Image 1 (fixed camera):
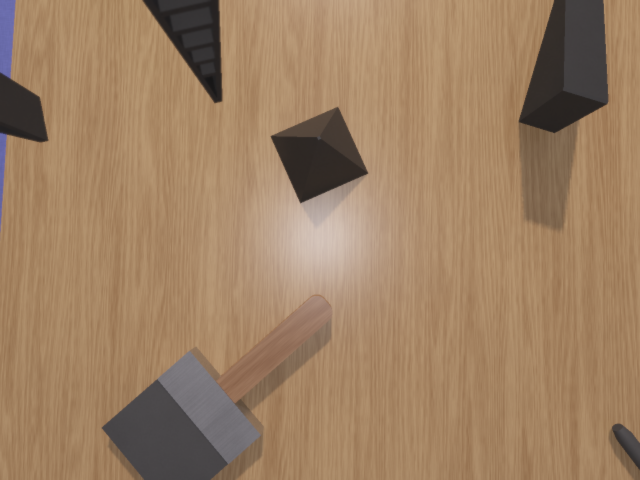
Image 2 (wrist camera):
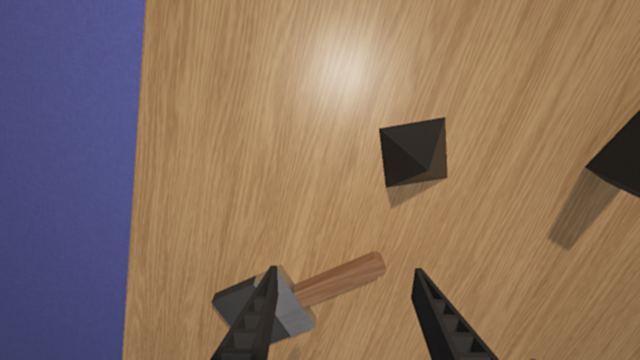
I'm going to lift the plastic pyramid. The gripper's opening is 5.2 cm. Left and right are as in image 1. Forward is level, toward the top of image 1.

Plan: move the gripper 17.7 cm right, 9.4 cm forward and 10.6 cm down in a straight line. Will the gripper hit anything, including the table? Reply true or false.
false
